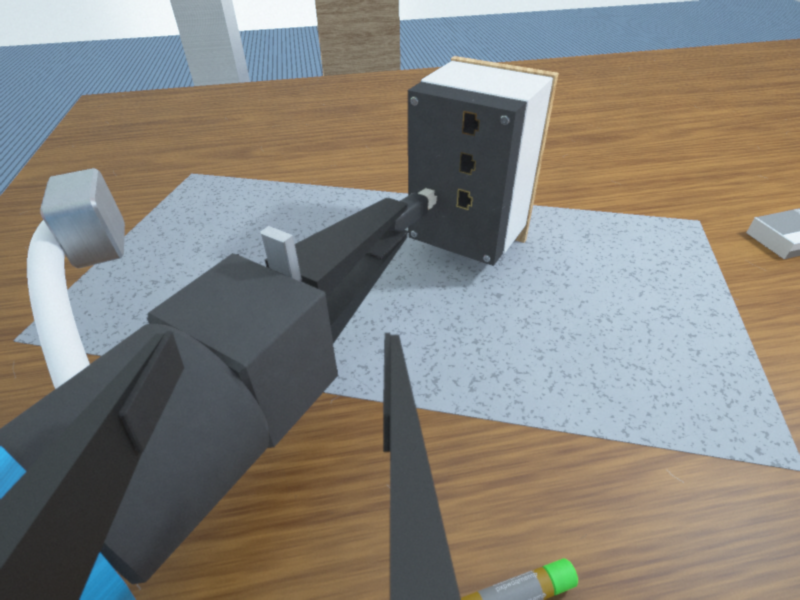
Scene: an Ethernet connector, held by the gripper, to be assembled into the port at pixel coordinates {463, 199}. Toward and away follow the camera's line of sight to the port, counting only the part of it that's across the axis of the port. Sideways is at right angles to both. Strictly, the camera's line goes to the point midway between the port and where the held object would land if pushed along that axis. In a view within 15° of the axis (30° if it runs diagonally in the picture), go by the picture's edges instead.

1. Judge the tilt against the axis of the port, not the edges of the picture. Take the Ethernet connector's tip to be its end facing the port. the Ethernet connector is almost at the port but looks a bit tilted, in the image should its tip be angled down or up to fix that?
its tip should be angled up.
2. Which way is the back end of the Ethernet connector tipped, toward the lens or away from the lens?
Toward the lens
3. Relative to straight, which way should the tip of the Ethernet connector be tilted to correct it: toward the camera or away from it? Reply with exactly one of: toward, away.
toward
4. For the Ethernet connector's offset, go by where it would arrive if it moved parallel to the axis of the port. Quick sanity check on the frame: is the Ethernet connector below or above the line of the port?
Above
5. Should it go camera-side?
Yes.
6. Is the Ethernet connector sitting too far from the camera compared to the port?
Yes
